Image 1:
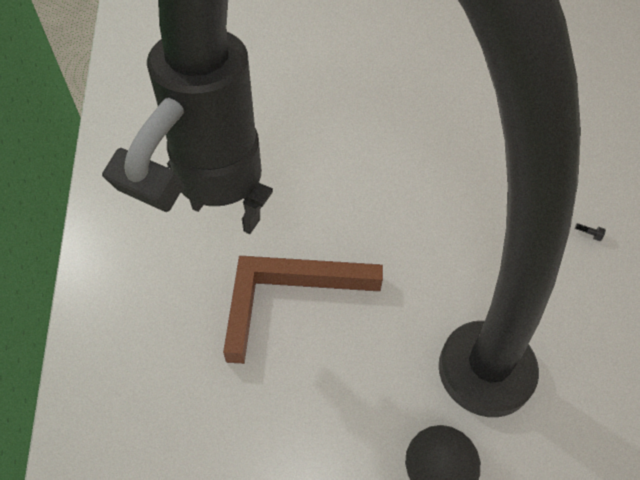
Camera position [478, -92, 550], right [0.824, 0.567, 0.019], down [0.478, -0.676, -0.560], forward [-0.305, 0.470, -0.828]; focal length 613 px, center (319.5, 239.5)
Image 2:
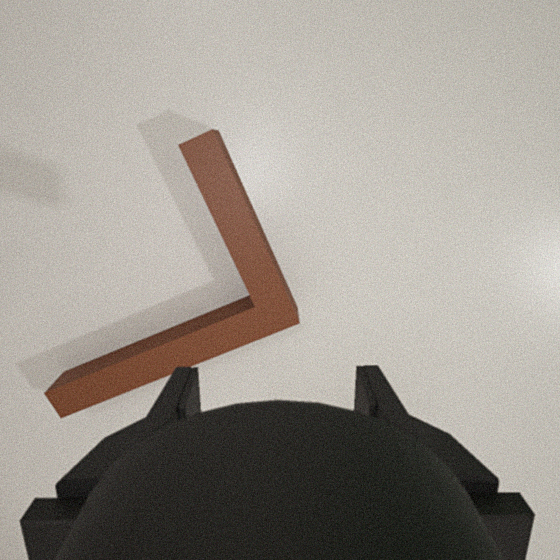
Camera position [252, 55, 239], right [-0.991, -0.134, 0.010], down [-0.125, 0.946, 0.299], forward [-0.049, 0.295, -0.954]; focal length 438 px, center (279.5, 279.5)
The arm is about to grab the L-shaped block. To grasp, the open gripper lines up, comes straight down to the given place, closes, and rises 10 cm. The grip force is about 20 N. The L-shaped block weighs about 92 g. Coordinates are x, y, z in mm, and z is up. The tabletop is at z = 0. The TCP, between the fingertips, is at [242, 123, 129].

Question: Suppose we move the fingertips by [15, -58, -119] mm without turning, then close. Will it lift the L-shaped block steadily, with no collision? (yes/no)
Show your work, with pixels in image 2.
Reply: Open fingertips: [219, 162] and [306, 161]
Their height above the table: 10 mm
Way in: a finger hits the L-shaped block at [216, 181].
Answer: no
